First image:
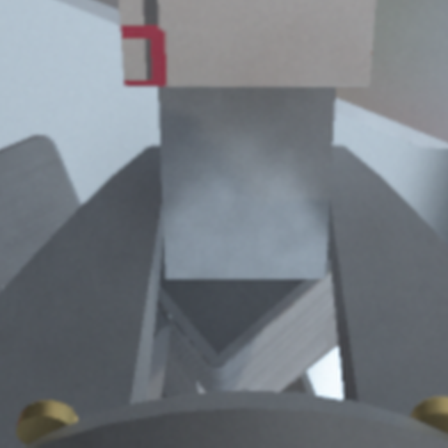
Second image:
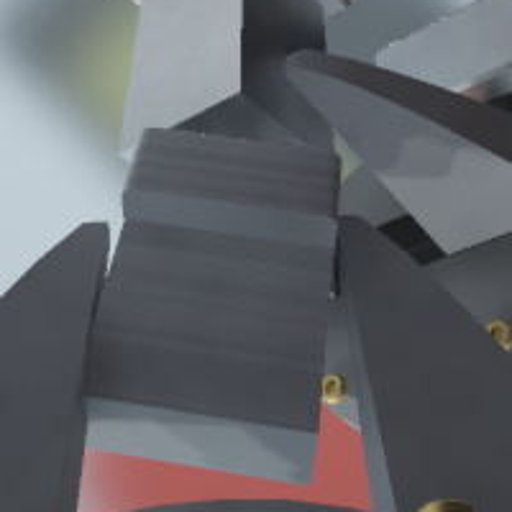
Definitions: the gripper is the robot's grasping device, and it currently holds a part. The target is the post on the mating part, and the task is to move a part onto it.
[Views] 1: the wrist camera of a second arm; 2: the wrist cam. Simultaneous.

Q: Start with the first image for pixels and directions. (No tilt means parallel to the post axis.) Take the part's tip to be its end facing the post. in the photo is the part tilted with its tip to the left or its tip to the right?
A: left

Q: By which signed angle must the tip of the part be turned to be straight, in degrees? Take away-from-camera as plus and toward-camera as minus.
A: +7°

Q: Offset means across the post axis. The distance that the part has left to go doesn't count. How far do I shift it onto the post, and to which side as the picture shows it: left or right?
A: 3 mm to the right

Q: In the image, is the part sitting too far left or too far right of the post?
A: Left

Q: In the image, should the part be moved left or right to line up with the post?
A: Right
